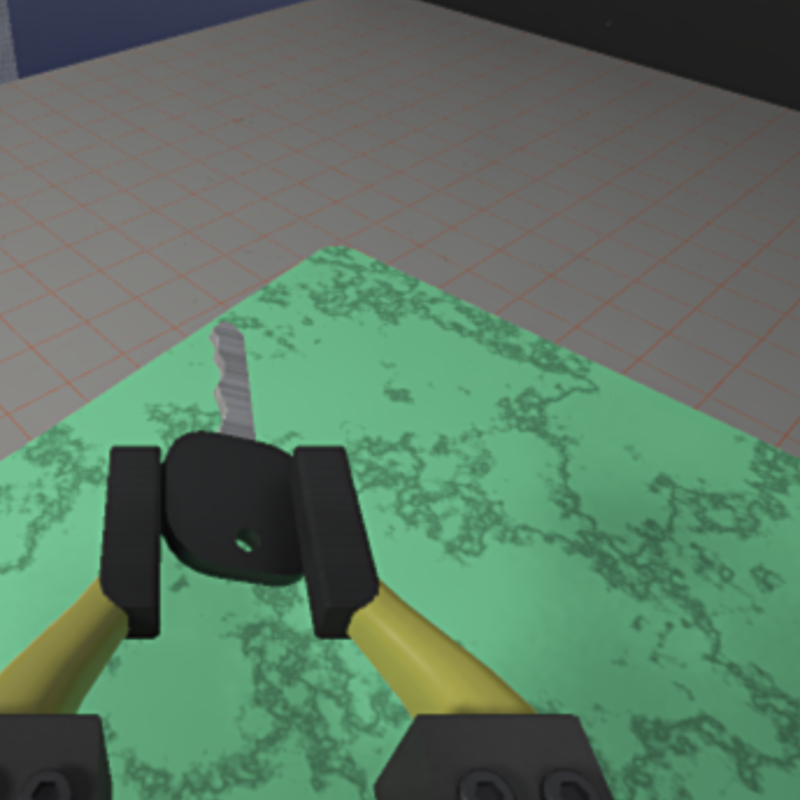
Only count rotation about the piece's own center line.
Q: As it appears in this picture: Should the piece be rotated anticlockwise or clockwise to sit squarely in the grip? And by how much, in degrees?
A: anticlockwise, 17 deg
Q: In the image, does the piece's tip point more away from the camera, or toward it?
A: away
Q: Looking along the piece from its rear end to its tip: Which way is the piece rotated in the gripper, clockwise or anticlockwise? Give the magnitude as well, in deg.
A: clockwise, 17 deg
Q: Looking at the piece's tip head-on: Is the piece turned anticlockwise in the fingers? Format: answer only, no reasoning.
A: yes
